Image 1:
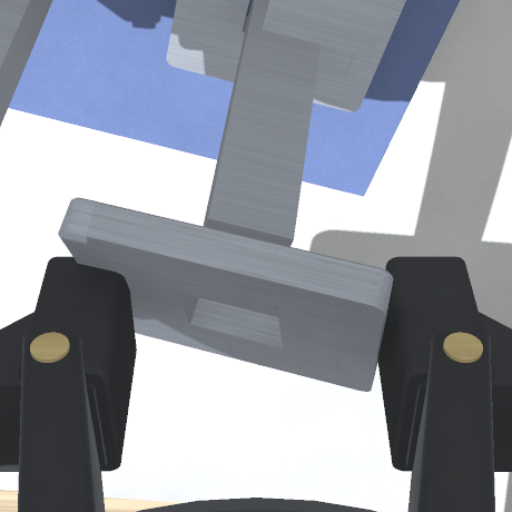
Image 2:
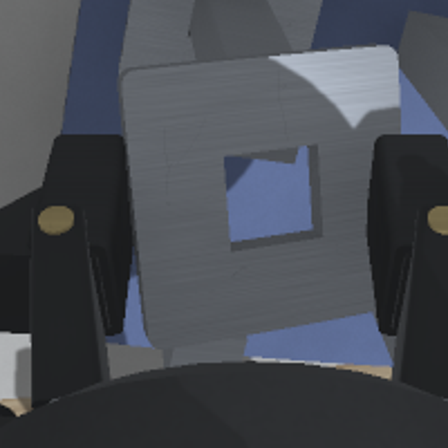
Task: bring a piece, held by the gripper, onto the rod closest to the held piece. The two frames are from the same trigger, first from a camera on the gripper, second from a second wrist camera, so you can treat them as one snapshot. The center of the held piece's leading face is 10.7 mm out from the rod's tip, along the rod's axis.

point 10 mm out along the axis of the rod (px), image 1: [232, 308]

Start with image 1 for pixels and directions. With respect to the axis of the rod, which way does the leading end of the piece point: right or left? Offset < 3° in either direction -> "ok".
right

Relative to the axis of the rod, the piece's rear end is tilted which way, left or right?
left

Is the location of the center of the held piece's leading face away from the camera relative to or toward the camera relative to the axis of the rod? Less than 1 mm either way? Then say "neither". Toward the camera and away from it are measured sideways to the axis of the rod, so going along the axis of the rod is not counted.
toward

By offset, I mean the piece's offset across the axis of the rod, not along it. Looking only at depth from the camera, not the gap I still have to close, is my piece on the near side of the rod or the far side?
It's on the near side.
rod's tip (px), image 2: [264, 122]
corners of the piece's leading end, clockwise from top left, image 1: [67, 193], [395, 270], [377, 364], [132, 302]
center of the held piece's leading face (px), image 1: [241, 289]
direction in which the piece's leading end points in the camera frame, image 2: [-0.27, -0.16, 0.95]
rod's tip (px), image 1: [242, 254]
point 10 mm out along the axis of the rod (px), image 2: [274, 151]

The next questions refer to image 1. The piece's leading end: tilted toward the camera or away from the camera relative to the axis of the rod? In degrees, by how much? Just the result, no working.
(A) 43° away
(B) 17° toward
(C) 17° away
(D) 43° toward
B

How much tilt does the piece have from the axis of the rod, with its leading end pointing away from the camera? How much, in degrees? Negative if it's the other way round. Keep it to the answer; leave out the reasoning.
-17
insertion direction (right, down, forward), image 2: [-0.13, -0.44, 0.89]

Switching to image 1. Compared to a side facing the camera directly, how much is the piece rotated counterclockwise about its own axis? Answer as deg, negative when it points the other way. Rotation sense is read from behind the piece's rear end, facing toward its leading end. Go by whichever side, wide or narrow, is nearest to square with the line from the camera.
11
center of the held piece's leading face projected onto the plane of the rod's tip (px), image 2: [255, 158]

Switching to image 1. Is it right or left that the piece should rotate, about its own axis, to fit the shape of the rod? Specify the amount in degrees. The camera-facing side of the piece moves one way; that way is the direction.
13° right

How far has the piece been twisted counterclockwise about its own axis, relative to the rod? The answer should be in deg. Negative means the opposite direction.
13
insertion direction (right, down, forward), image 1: [0.13, -0.80, 0.59]

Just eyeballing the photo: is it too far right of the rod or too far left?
It's too far right.

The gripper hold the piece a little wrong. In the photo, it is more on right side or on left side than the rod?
Right side
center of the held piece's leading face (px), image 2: [265, 191]
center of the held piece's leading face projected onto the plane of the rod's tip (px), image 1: [251, 229]

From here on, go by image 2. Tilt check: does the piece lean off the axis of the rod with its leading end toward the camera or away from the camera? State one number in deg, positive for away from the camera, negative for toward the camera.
13

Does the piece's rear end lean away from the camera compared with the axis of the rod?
no
